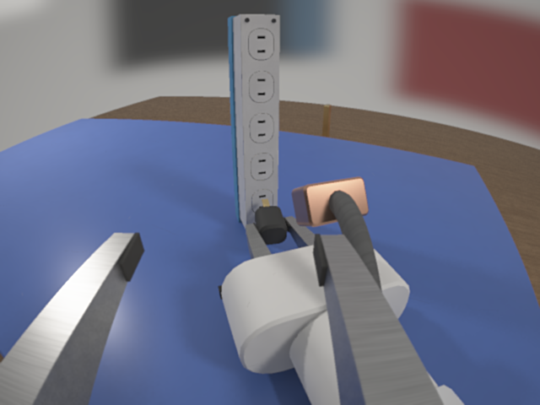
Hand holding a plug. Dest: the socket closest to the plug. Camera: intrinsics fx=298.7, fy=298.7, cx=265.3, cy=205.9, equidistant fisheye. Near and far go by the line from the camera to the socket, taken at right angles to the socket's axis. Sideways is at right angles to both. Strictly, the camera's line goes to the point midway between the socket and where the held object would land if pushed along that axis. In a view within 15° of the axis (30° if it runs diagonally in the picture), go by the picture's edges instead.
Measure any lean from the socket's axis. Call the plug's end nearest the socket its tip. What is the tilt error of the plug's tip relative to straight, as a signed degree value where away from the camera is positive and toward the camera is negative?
-3°
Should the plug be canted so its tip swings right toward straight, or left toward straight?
Left
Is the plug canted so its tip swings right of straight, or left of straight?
Right
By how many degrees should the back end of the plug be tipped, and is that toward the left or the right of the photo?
10°, toward the right.
